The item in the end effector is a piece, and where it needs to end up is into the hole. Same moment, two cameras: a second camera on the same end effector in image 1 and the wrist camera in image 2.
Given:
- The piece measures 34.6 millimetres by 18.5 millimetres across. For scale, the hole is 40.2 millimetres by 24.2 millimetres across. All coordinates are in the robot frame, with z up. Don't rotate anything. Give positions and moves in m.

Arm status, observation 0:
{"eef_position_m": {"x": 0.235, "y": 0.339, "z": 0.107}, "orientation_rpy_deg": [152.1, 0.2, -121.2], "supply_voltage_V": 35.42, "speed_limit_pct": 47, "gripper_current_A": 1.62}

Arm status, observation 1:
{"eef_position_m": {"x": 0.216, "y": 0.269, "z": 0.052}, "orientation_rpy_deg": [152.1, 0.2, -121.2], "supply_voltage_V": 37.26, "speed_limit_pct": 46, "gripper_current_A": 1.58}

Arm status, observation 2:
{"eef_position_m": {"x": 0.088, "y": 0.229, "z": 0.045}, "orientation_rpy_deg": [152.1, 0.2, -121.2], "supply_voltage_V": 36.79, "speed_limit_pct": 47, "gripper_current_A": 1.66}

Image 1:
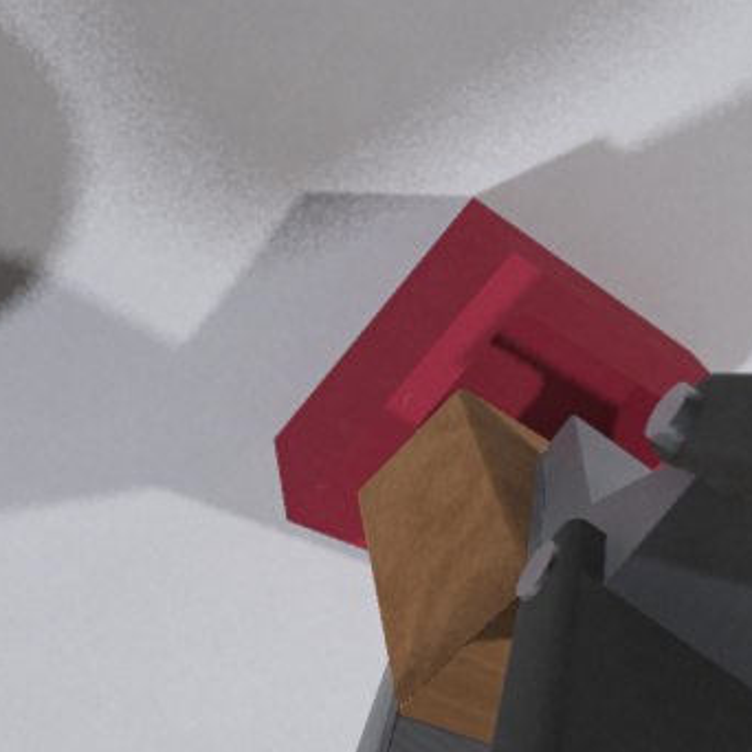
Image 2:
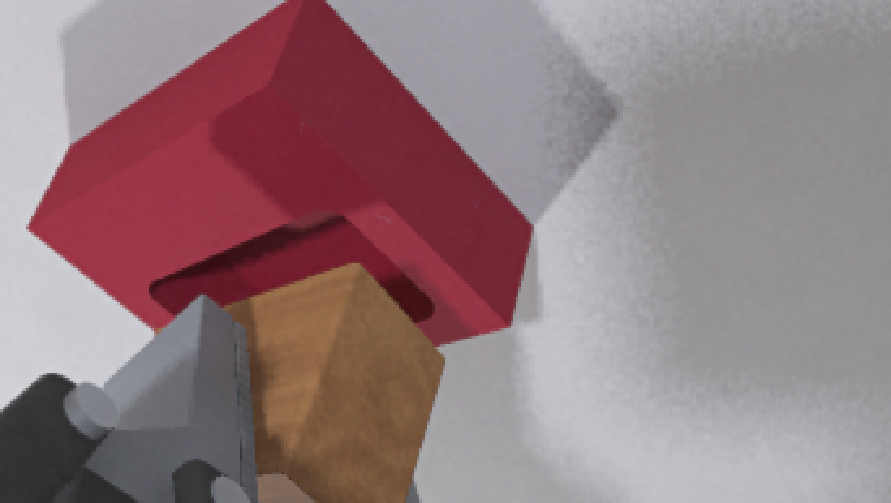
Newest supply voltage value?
36.79 V

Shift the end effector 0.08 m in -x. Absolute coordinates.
{"x": 0.008, "y": 0.229, "z": 0.045}

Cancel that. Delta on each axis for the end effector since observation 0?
{"x": -0.147, "y": -0.110, "z": -0.062}

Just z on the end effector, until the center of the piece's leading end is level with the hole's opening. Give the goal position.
{"x": 0.088, "y": 0.229, "z": 0.029}
